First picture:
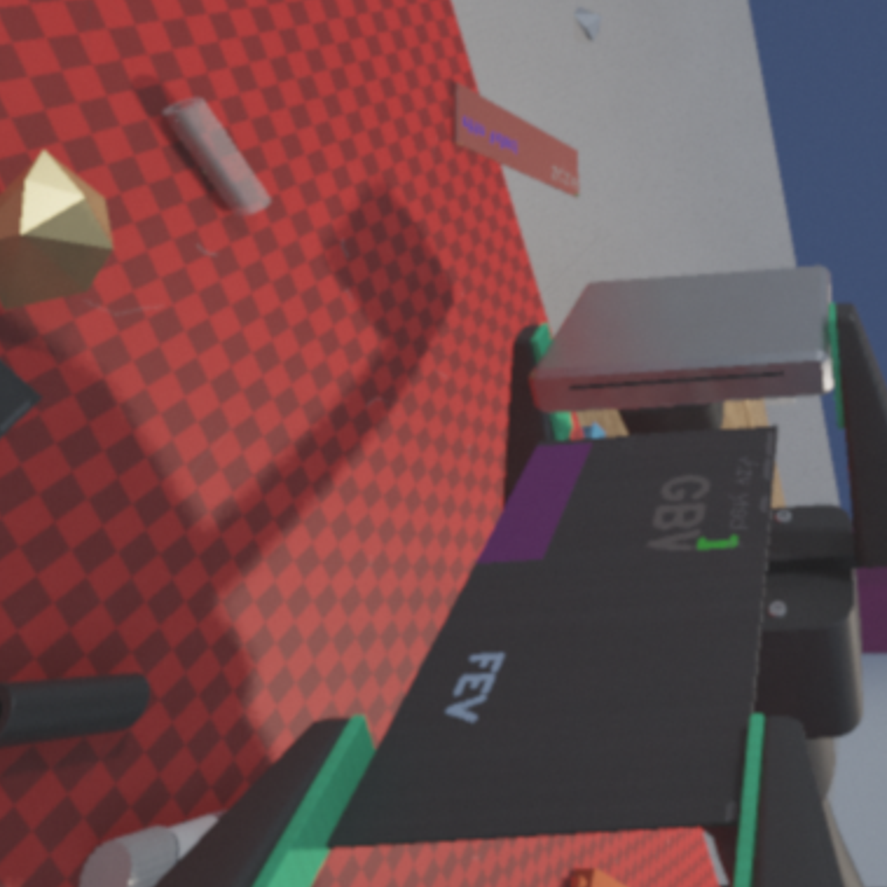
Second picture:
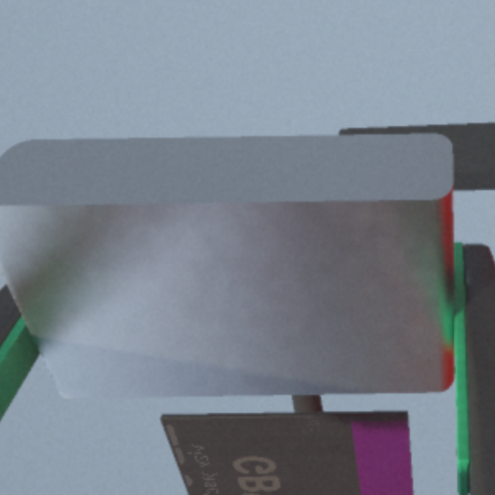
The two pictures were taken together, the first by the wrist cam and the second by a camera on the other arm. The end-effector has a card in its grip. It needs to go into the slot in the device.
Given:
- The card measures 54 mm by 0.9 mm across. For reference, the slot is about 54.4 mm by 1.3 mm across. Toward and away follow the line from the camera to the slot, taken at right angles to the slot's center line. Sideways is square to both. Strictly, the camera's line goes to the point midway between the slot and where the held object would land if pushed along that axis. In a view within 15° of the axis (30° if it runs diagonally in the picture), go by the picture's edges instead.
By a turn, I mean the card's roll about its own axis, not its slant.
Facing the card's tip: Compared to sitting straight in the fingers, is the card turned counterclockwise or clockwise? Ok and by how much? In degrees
5 deg clockwise
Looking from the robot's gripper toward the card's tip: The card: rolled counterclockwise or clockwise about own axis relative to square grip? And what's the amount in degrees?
5 deg counterclockwise
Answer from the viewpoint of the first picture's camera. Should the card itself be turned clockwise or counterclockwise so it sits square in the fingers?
clockwise
